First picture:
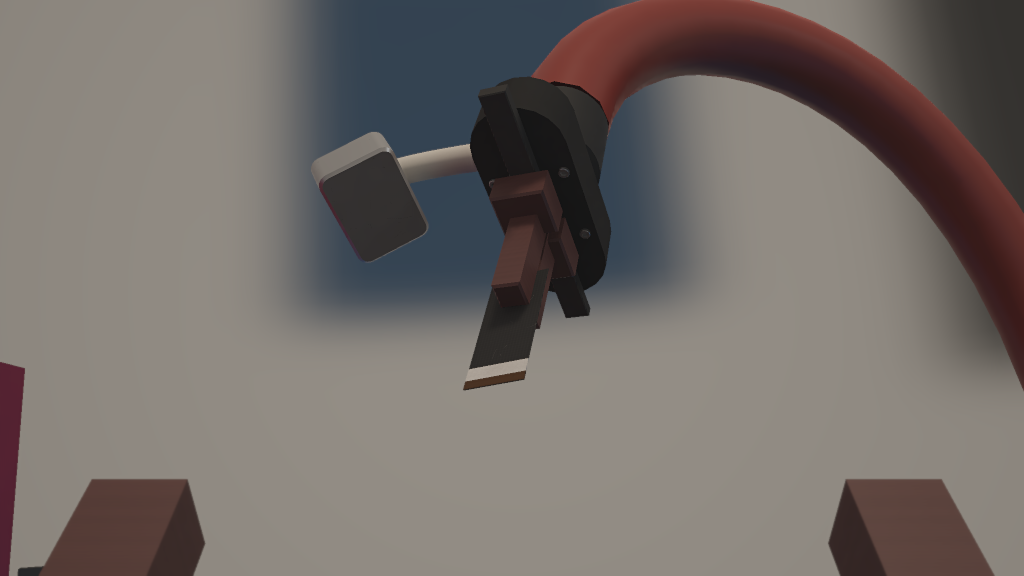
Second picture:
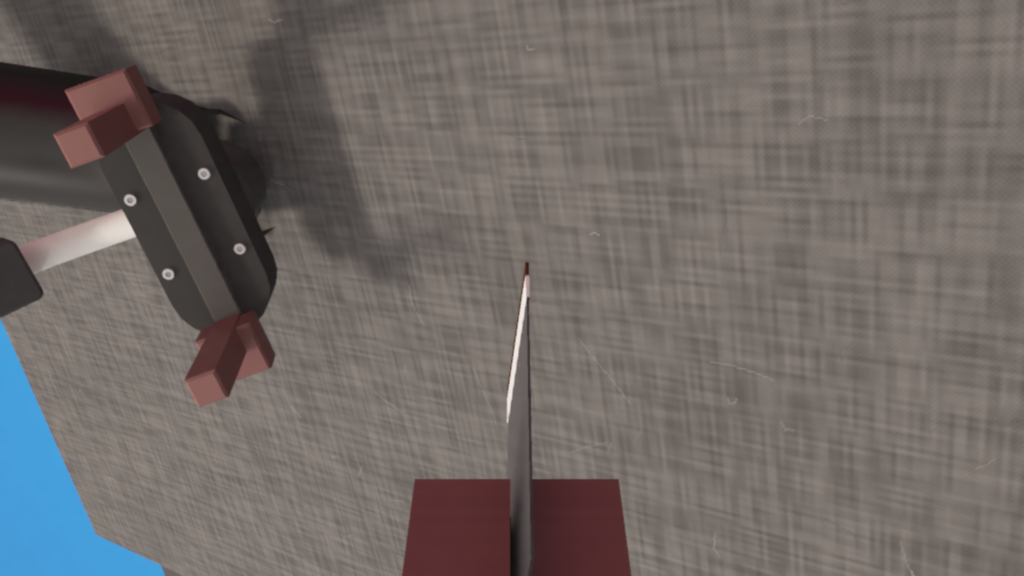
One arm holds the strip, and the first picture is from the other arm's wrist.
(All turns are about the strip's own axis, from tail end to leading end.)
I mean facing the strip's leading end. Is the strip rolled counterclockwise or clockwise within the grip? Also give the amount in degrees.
7 degrees counterclockwise
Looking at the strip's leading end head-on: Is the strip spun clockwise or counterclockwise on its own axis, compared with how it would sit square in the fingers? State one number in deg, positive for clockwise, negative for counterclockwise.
-7
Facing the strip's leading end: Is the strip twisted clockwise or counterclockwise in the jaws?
Counterclockwise
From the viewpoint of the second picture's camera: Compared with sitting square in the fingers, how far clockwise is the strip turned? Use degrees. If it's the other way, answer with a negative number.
7
